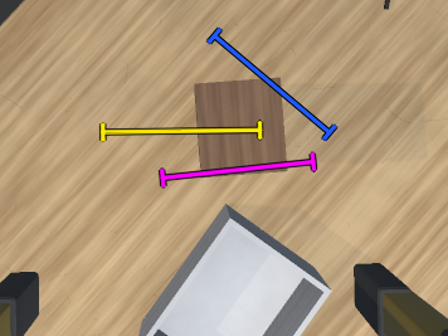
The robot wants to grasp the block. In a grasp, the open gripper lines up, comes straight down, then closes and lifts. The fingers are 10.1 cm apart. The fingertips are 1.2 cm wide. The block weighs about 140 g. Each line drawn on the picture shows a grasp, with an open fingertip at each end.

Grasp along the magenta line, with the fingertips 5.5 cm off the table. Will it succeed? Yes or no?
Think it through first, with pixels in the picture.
Open fingertips: [162, 177] and [313, 161]
Way in: clear.
The fingers overlap it by 2.6 cm from their tips.
Width at the pads: 5.1 cm
Once gripped, the pads press on it head-on.
Weight: about 140 g
Center of mass: [233, 123], 2.8 cm horizontally from the middle of where it's gripped
The pads can hold that.
Answer: Yes
